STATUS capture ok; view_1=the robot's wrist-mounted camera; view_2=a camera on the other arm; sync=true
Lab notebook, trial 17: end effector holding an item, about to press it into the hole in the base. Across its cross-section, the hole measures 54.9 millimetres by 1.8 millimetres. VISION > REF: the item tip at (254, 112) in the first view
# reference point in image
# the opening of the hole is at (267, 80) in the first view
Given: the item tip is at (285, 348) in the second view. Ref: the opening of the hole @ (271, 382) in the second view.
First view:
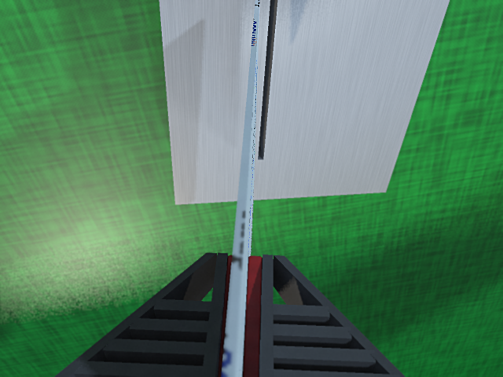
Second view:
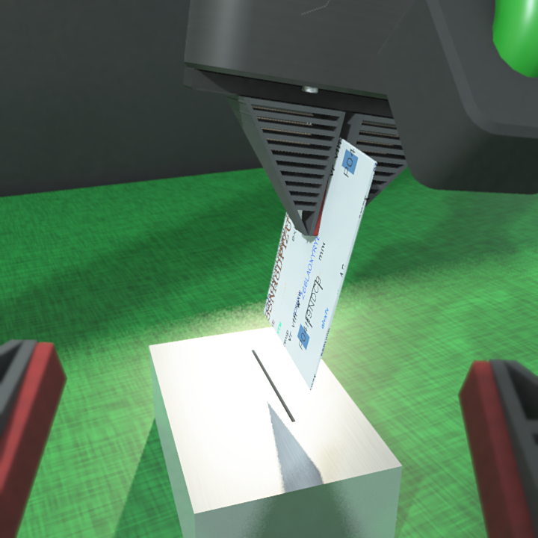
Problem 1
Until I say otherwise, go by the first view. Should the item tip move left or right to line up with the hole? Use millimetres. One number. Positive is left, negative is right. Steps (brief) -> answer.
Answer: Tip at (254, 112), hole at (267, 80)
Gap along the axis ≈ 15.4 mm
Pushed straight in, it lands at (246, 77)
Its miss has a component of 19.7 px left
Scale that way ≈ 3.85 px/mm
Offset = 19.7 / 3.85 = 5.1 mm
Answer: -5.1

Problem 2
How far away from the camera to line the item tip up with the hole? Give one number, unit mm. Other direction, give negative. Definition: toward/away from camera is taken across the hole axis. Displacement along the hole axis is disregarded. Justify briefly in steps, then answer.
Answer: The first view: tip at (254, 112), hole at (267, 80)
The second view: tip at (285, 348), hole at (271, 382)
Let g be the gap along the axis, d the offset away from the first view's camera, and s the offset to the right in the first view
s ≈ -5.1 mm
In the first view it looks 6.2 mm out along the axis: 0.55 g + 0.84 d + 0.03 s = 6.2
In the second view it looks 13.4 mm out along the axis: 0.84 g + 0.45 d - 0.31 s = 13.4
Solving: g = 15.4 mm, d = -2.5 mm
Answer: +2.5

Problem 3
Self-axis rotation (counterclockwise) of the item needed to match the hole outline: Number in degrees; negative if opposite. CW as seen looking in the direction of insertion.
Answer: -1

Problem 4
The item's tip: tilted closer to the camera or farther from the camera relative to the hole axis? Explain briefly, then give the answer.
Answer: Tip at (254, 112)
50 mm back along its center line: (245, 268)
If it were straight, that would be at (295, 287)
The difference has a component of 26.1 px closer to the camera
At about 3.62 px/mm, that's 26.1 / 3.62 = 7.2 mm
Its back end leans asin(7.2 / 50) = 8° that way, so its tip points farther from the camera
Answer: farther

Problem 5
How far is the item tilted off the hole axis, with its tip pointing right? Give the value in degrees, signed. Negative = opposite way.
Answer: +8

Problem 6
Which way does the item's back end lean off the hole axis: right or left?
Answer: left
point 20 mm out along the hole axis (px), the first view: (280, 126)
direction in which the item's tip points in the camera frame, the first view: [0.03, -0.61, 0.79]
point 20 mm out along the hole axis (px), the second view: (271, 339)
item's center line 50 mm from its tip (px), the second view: (314, 233)
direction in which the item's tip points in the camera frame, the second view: [-0.20, 0.89, 0.42]
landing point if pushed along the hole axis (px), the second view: (285, 381)
